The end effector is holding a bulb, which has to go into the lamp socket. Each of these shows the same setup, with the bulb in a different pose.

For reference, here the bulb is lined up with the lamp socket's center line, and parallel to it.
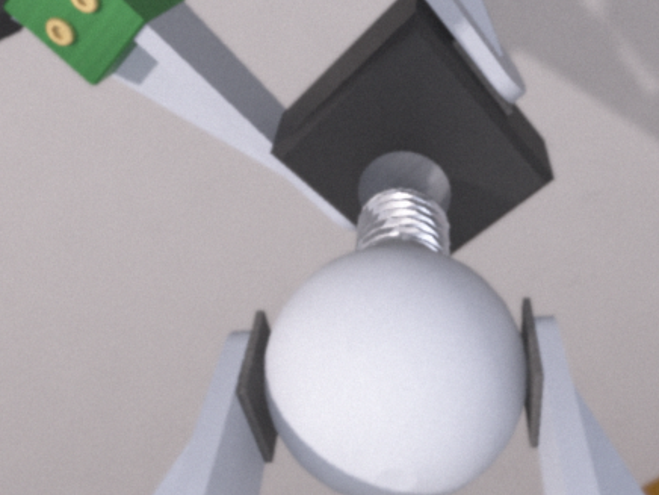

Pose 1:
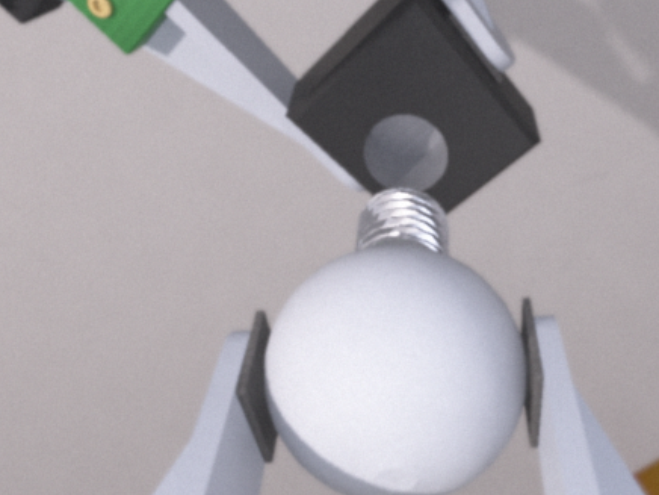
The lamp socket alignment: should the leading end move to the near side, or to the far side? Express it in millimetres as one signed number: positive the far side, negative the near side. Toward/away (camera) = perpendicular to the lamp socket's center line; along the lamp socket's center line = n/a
2
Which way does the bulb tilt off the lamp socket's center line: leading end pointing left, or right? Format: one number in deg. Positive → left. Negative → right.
0.0

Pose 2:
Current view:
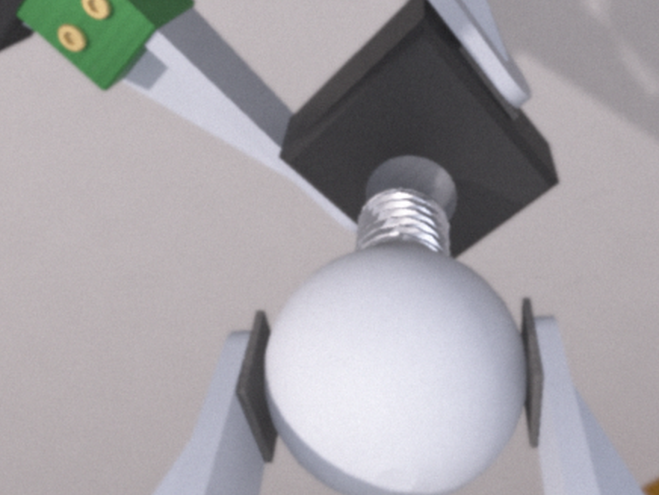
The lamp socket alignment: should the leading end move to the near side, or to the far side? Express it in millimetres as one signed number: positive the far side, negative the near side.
1
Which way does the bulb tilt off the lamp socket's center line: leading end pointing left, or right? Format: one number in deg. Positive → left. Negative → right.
0.0

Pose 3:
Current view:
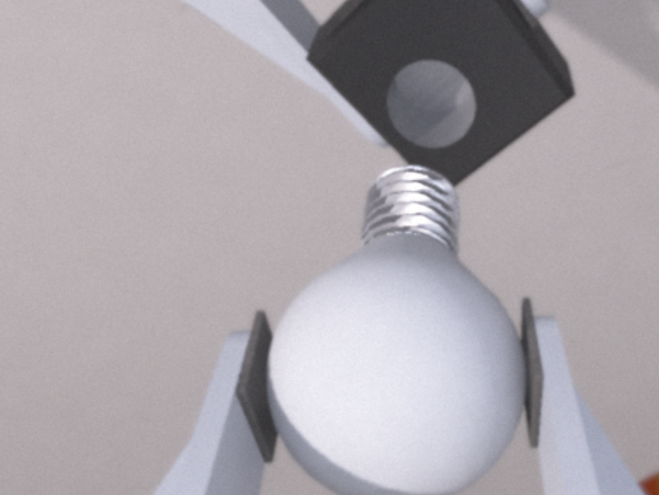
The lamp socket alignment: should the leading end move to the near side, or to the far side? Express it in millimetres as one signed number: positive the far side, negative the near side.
-4
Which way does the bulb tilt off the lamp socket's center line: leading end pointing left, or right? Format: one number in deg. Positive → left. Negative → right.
1.0

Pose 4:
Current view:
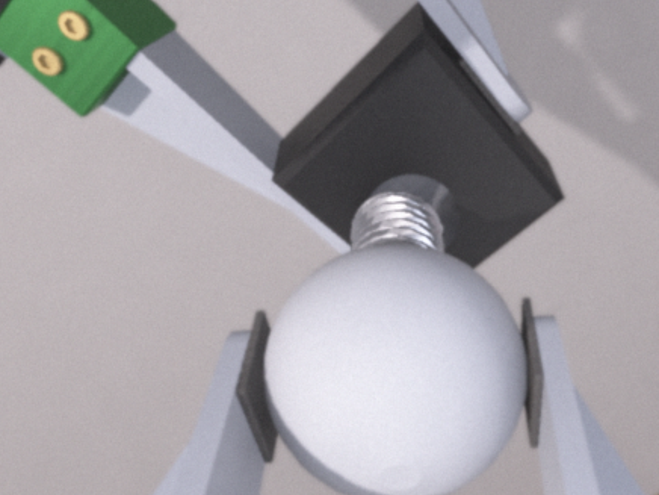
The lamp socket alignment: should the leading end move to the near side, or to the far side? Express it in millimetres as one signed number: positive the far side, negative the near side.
0
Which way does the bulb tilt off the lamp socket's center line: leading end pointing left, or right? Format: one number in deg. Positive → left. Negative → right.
-1.7

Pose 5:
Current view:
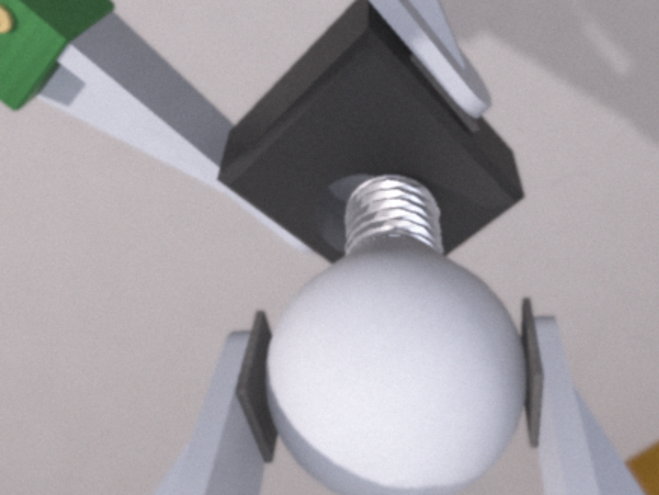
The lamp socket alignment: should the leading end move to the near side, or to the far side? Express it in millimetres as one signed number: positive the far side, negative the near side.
2
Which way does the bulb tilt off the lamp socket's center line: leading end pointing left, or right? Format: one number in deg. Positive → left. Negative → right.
0.1

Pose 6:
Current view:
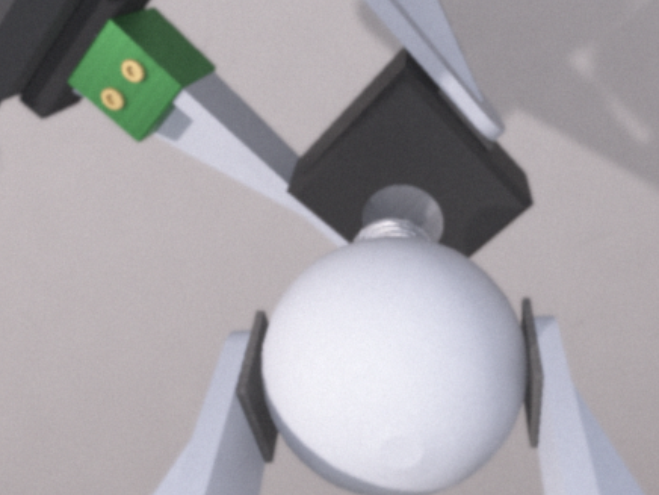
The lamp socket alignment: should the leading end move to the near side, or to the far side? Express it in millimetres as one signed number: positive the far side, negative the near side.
6
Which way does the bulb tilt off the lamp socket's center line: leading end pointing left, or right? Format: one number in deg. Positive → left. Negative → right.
2.9

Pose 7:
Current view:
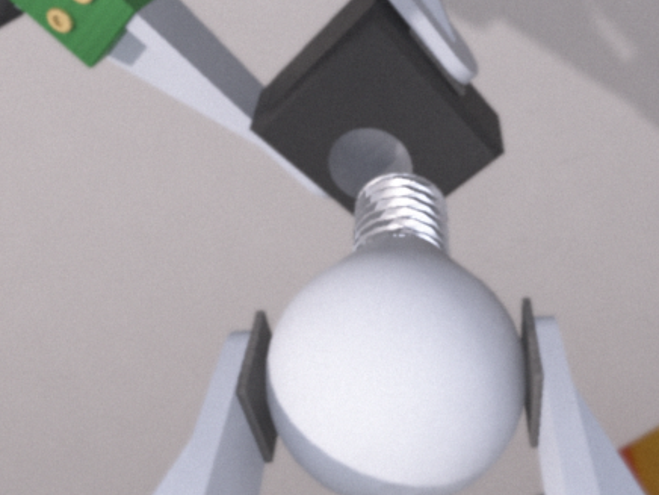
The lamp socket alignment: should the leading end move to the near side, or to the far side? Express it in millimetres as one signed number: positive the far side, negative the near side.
11
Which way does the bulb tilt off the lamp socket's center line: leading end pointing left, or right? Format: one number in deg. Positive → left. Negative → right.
0.5
